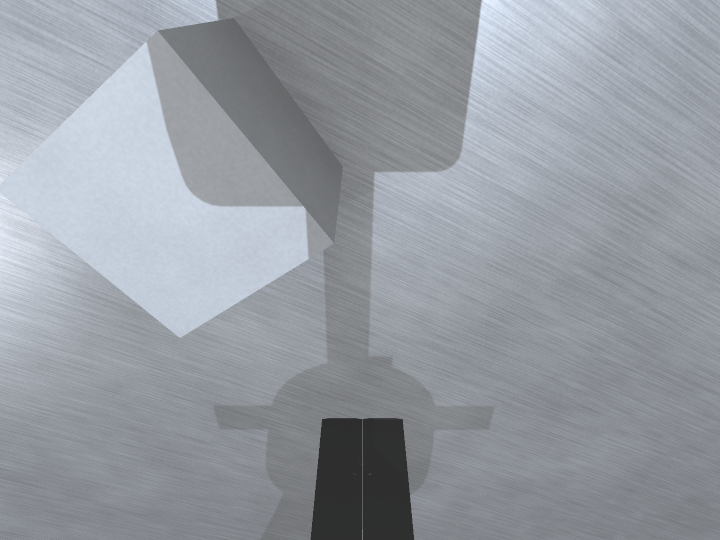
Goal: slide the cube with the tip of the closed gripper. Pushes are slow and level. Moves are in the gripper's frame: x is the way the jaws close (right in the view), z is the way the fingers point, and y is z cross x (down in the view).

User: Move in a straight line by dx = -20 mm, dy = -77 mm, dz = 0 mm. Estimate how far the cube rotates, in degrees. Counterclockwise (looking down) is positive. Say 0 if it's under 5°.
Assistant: 18

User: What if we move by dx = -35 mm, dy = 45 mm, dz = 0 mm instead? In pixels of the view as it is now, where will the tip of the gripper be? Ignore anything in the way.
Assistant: (266, 503)

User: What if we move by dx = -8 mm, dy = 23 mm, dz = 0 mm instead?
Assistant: (340, 471)
